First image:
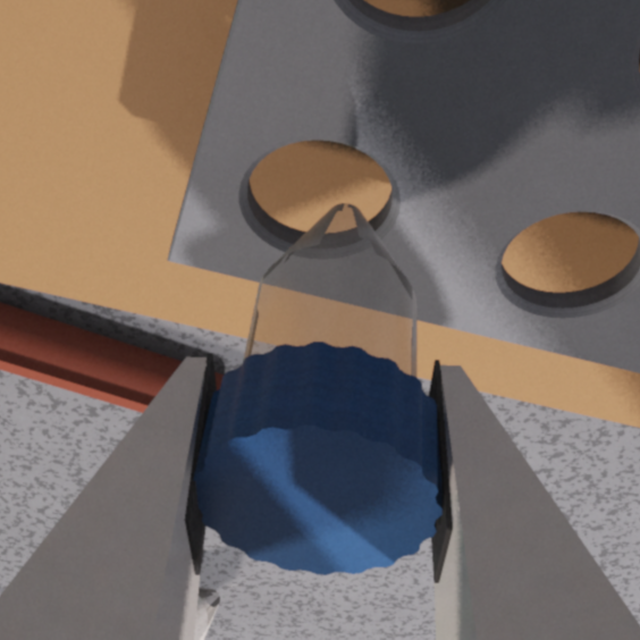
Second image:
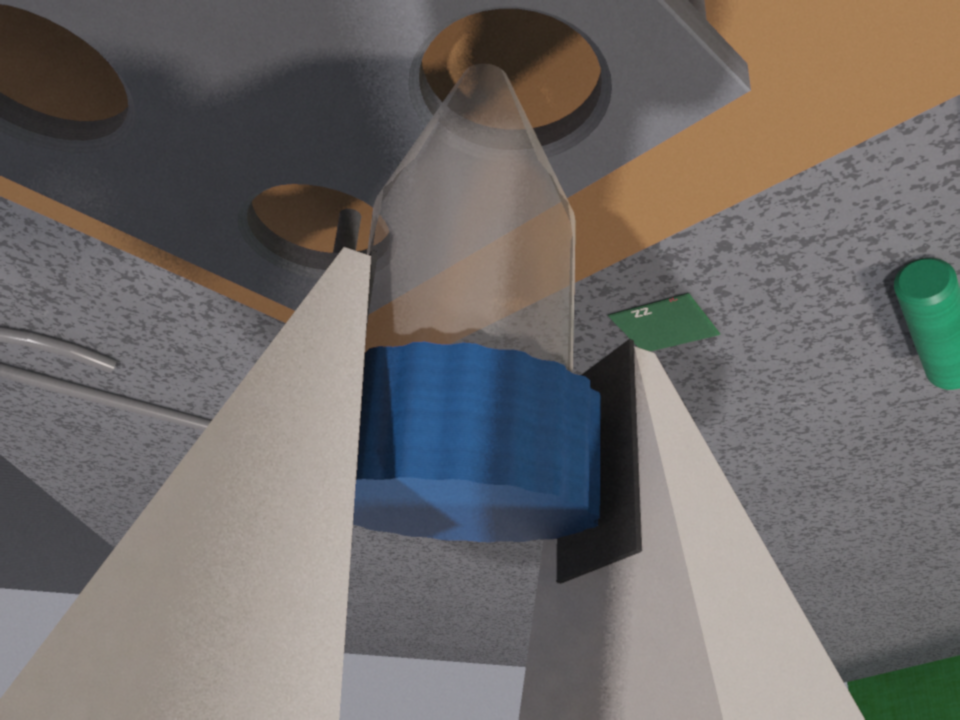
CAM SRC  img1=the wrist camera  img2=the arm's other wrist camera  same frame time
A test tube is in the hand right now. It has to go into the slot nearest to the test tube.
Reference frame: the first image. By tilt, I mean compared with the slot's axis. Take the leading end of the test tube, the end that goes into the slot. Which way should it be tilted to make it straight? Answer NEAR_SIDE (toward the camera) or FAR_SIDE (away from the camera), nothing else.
NEAR_SIDE
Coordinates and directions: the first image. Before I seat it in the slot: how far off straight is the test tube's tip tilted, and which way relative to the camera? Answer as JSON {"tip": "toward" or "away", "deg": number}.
{"tip": "away", "deg": 5.0}
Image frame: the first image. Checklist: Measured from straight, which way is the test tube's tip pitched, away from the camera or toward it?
The tip is pitched 5.0° away from the camera.
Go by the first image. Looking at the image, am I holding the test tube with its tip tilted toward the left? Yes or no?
No
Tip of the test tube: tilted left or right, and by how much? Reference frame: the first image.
Right by 2.5°
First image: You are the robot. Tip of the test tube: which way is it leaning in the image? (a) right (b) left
a
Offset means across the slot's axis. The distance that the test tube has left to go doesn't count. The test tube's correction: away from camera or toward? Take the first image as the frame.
Toward the camera.
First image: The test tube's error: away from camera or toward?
Away from the camera.
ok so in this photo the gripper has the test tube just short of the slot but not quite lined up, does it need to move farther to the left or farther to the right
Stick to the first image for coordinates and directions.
farther to the left
